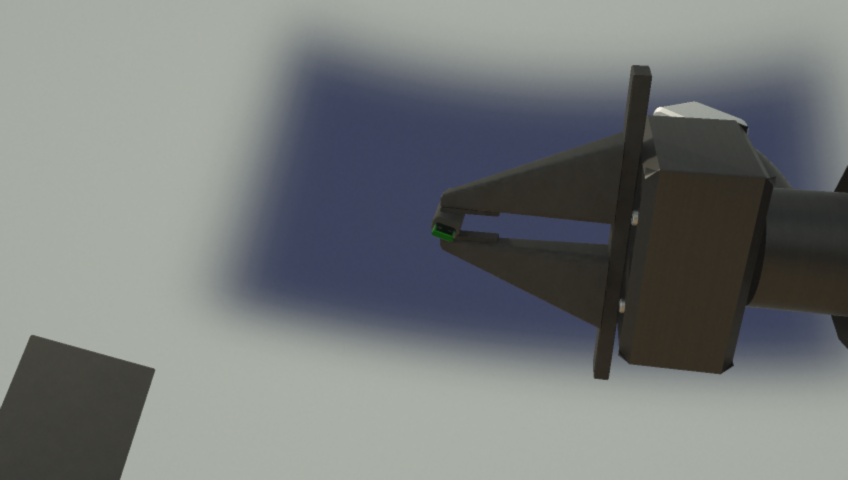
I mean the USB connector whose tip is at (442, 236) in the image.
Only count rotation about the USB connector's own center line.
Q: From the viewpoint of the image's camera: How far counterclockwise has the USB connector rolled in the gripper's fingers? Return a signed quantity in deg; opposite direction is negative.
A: -16
